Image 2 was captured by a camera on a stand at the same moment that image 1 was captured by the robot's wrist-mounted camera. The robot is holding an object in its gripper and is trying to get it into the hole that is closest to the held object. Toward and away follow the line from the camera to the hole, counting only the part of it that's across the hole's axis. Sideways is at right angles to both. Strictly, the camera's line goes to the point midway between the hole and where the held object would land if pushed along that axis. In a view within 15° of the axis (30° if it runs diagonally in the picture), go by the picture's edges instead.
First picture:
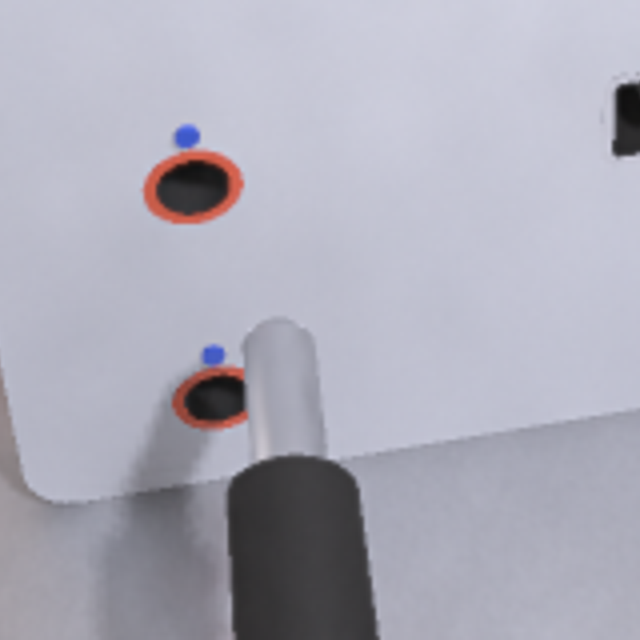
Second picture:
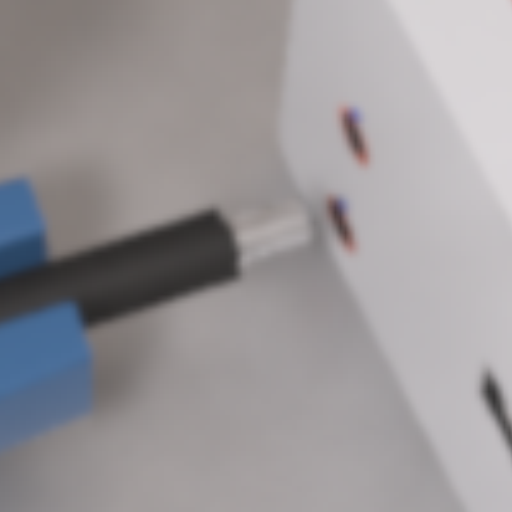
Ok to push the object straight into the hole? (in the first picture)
No. Swing the object's tail end 5.3° to the right, pivoting on its tip. Shift the object 5 mm to the left and 6 mm toward the viewer. Then push it straight in.
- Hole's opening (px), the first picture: (193, 187)
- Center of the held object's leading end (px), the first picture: (277, 334)
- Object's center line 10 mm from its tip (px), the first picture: (291, 480)
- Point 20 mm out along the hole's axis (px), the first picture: (231, 453)
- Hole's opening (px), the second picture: (354, 136)
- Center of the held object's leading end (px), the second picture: (308, 216)
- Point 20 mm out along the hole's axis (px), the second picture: (211, 195)
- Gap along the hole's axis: 8 mm
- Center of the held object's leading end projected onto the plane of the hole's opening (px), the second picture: (368, 191)
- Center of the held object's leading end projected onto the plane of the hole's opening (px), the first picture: (258, 232)
